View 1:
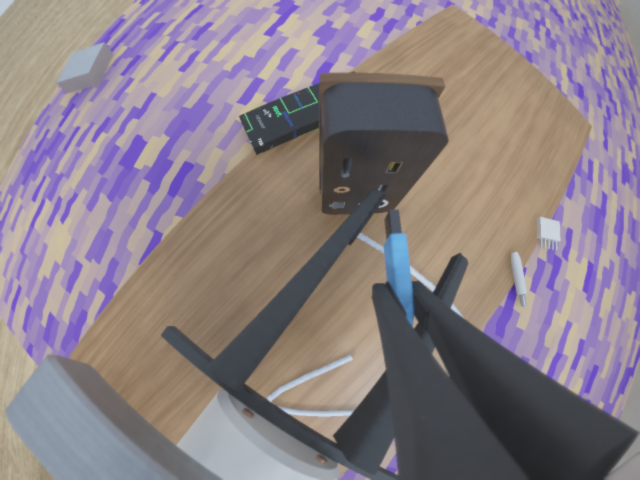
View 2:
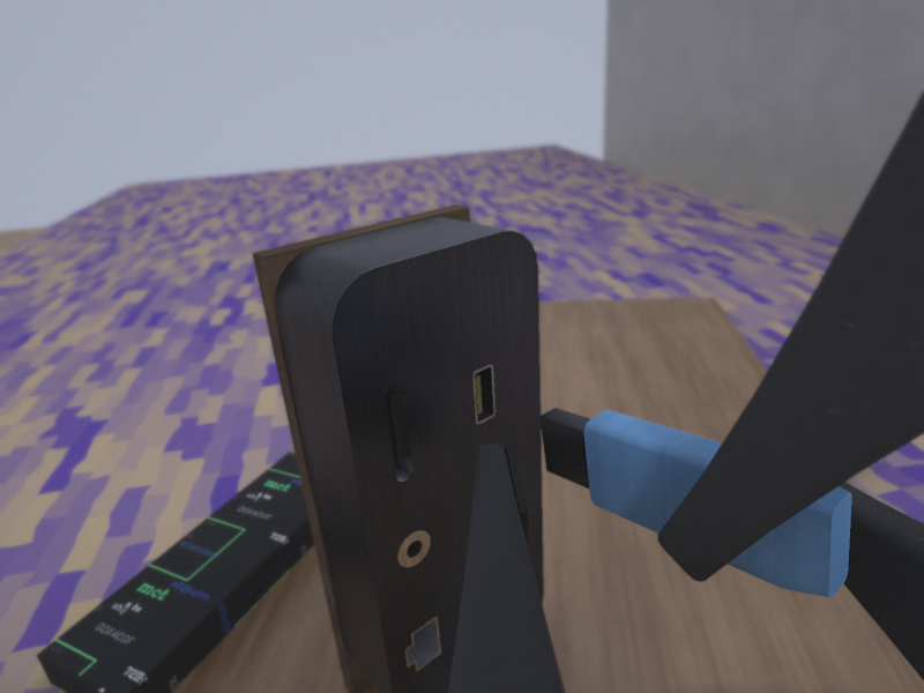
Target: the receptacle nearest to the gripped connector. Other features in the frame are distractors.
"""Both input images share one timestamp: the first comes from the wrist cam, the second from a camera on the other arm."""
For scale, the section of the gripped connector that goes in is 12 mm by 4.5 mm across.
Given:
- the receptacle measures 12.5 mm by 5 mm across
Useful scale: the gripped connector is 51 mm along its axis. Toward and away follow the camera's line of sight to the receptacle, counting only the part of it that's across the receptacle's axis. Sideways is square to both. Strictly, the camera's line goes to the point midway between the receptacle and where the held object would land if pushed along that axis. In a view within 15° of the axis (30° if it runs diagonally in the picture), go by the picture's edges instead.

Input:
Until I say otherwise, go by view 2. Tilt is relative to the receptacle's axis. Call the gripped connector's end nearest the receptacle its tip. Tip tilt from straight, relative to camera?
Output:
6° away from the camera.
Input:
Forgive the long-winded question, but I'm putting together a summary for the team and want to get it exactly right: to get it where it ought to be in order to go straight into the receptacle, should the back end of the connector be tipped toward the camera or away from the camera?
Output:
Away
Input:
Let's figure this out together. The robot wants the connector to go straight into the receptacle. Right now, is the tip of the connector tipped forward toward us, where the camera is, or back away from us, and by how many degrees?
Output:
Back away from us, 6 degrees.
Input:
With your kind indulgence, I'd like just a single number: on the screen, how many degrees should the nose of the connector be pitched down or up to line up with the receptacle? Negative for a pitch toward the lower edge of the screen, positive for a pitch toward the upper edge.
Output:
+5°
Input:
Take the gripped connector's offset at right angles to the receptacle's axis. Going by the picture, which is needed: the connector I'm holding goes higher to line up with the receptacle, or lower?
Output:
higher
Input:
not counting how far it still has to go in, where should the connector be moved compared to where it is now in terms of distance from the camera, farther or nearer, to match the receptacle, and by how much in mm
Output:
farther, 3.7 mm
